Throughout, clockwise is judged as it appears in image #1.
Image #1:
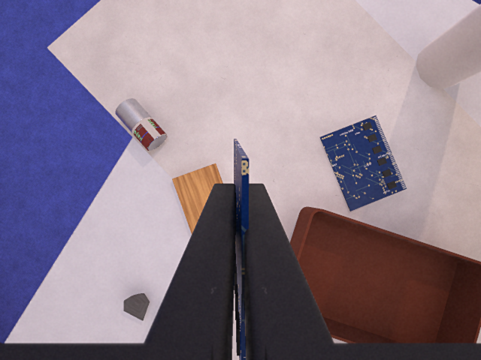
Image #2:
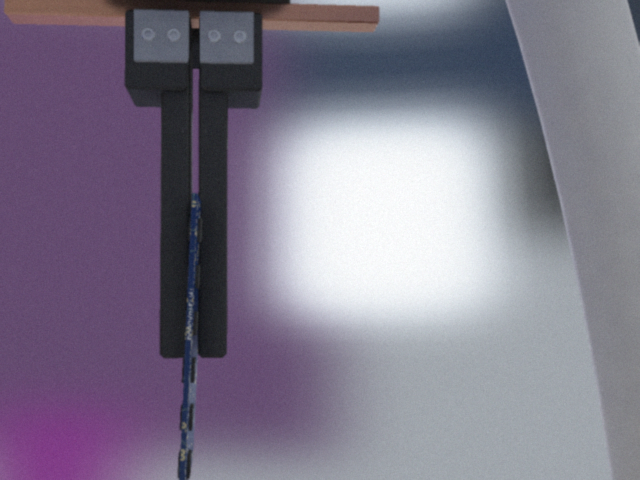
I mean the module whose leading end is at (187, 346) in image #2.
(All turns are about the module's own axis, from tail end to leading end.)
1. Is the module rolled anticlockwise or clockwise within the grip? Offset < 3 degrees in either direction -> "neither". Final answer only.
neither

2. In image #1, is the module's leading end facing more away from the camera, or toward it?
Away

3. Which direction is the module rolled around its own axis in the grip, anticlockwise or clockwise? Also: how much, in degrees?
2 degrees anticlockwise
